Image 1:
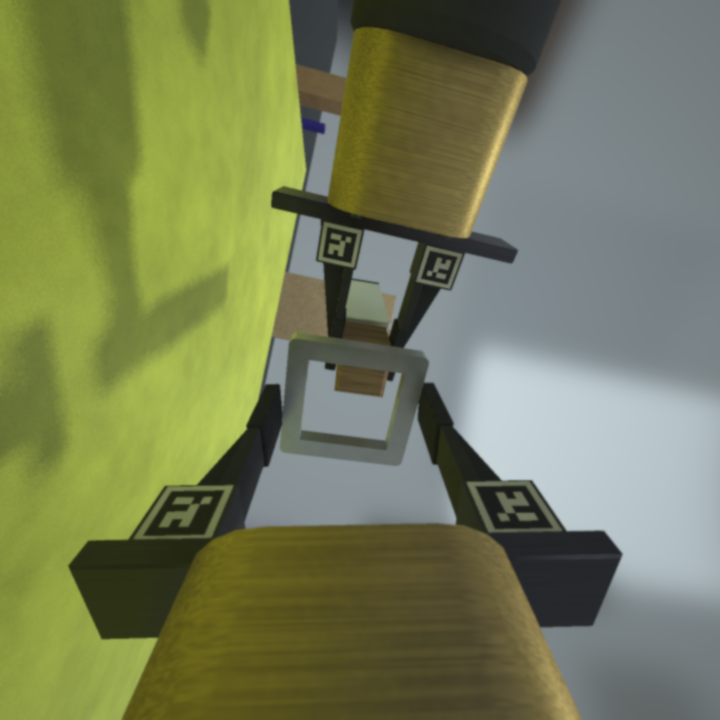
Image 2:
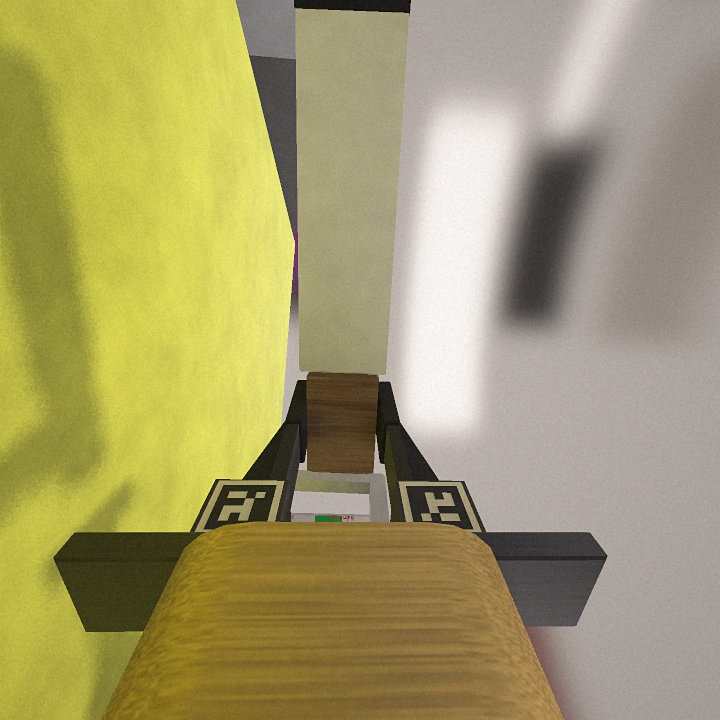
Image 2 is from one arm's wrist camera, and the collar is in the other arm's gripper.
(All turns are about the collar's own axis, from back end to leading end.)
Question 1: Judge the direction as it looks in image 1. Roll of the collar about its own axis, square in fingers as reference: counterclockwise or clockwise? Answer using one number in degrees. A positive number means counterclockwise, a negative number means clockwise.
-9
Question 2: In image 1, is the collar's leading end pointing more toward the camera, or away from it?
away
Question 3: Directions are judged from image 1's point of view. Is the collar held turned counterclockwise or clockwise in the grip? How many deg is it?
9 degrees clockwise
